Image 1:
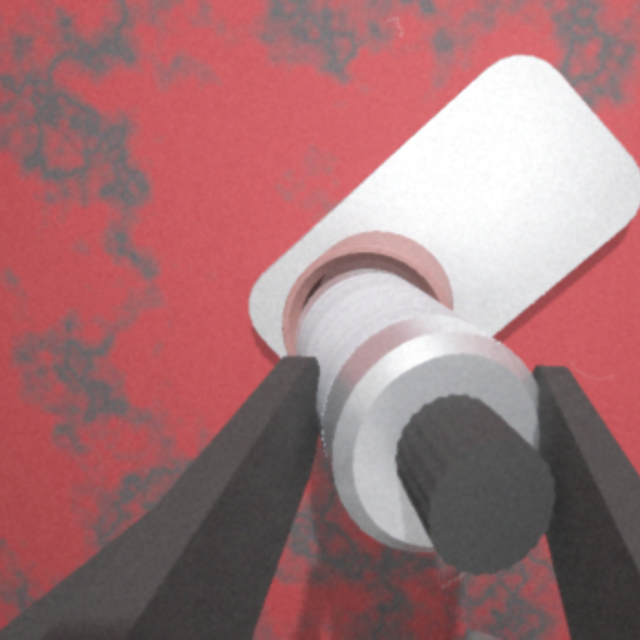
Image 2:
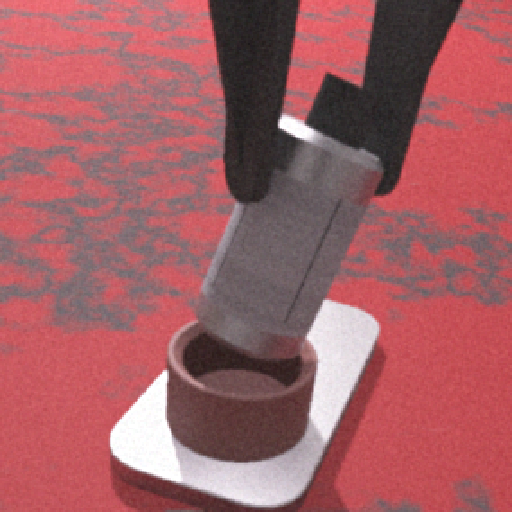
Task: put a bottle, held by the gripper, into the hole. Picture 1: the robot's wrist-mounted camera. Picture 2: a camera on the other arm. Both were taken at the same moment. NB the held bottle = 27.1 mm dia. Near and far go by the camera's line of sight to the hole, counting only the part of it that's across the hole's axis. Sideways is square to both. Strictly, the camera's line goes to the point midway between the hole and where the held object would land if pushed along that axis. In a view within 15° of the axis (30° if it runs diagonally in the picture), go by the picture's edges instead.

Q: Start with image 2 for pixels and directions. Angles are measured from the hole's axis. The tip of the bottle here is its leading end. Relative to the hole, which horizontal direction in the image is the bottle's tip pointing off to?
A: Left
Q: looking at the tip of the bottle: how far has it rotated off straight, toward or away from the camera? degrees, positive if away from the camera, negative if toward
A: -13°
